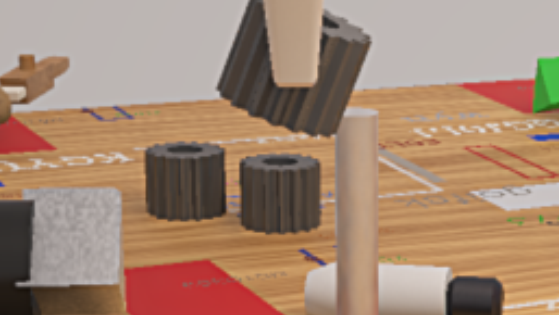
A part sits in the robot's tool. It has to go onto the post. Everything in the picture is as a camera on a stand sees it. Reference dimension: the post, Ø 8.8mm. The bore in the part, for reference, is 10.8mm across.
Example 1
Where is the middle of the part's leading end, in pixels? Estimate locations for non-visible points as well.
(276, 110)
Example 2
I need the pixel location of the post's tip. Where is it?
(356, 112)
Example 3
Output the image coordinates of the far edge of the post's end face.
(355, 107)
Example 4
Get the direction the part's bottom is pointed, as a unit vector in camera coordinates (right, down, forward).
[-0.41, 0.88, 0.25]
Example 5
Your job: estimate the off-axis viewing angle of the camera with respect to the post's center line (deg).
78.0
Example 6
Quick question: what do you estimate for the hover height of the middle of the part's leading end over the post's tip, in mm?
5.0
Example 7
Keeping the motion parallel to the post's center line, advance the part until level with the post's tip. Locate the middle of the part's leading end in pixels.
(277, 136)
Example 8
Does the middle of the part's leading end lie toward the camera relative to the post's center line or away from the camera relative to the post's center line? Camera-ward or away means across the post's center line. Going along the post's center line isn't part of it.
Toward
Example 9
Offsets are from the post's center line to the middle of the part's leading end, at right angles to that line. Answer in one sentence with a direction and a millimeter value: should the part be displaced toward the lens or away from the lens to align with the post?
It should be displaced 23.1 mm away from the lens.
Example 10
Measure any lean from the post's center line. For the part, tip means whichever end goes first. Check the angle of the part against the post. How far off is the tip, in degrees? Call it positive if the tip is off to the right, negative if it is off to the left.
-20.7°
